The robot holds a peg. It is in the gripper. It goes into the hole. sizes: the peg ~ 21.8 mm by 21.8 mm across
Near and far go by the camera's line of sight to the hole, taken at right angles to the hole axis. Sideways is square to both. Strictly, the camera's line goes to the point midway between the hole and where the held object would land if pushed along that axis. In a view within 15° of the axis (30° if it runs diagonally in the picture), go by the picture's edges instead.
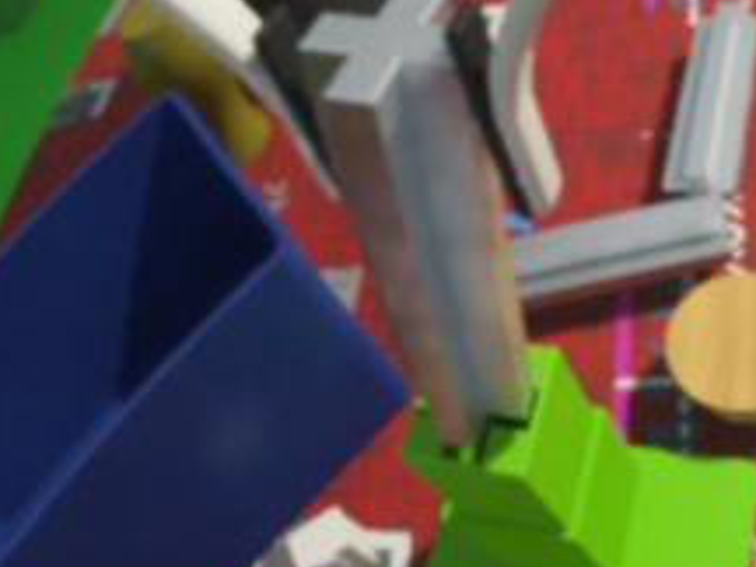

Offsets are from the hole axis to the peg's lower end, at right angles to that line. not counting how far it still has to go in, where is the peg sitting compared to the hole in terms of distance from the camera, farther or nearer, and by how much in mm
nearer, 2.1 mm
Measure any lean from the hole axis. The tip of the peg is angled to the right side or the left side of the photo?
It is angled to the left side.
